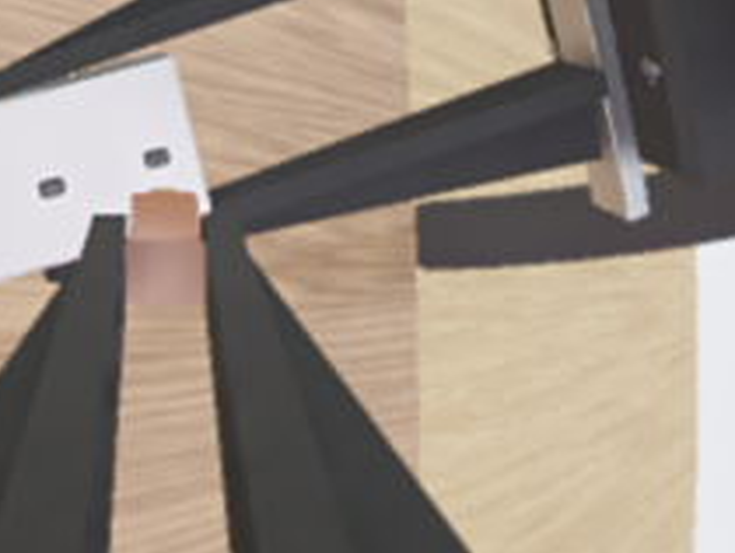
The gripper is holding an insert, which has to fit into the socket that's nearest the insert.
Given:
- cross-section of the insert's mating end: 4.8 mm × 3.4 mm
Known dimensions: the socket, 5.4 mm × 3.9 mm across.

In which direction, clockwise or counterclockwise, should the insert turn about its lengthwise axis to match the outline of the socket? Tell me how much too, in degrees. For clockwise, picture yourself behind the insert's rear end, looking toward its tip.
Can't tell exactly from this view: probably between 3.0 degrees counterclockwise and 36.0 degrees counterclockwise. I'd look again from closer, or from another side.

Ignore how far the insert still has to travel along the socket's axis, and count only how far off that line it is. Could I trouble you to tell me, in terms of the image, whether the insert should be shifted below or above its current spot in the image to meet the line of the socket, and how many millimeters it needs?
Above, 1.1 mm

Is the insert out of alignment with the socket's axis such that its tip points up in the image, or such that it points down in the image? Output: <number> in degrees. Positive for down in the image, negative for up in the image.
-2.2

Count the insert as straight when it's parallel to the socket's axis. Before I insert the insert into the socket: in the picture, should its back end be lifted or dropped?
Lifted

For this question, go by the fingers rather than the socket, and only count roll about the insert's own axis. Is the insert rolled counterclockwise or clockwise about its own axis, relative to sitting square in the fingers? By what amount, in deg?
Hard to tell from this view: probably between 19.0 degrees clockwise and 14.0 degrees counterclockwise. I'd look again from closer, or from another side.

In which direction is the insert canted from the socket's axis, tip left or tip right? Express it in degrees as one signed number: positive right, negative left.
9.3

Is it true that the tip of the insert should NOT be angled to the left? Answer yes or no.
no
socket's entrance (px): [156, 158]
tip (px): [163, 196]
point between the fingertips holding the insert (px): [164, 237]
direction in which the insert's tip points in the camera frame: [-0.03, -0.30, 0.95]

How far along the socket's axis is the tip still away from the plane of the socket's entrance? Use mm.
Hard to tell from nearly end-on: roughly 15 to 37 mm. A side view would settle it.
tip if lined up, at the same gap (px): [184, 189]
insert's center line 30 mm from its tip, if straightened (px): [199, 242]
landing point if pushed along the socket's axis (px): [138, 164]
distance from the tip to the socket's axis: 3.6 mm
